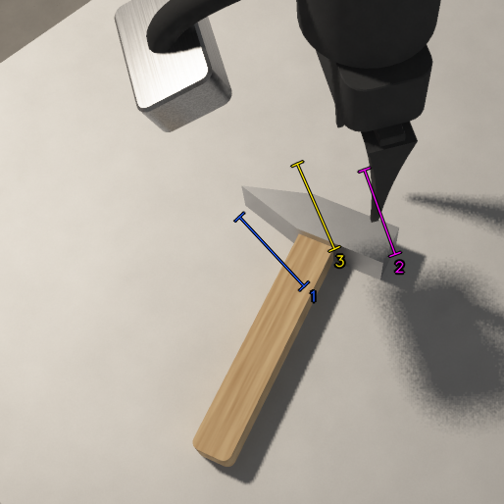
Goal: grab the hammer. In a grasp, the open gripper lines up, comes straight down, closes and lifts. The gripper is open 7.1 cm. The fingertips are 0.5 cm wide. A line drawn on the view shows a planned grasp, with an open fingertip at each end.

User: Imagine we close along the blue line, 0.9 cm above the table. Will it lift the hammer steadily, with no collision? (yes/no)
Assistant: no
